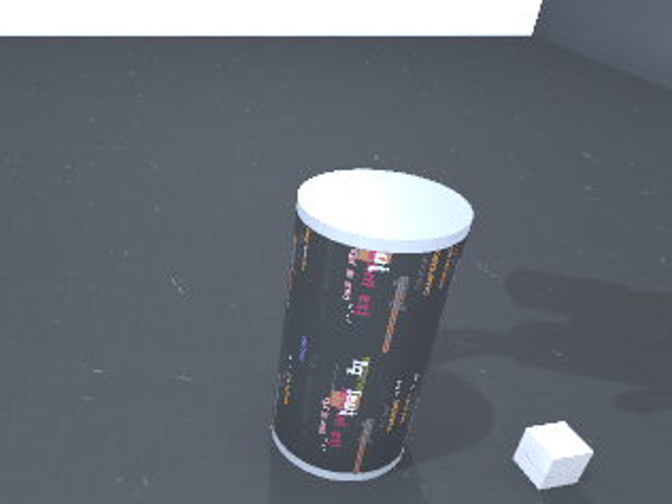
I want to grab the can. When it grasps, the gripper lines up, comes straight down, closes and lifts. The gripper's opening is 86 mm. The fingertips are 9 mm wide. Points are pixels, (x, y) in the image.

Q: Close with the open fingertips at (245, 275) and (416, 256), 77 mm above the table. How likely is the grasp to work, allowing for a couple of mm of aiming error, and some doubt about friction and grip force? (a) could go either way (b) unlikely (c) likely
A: b
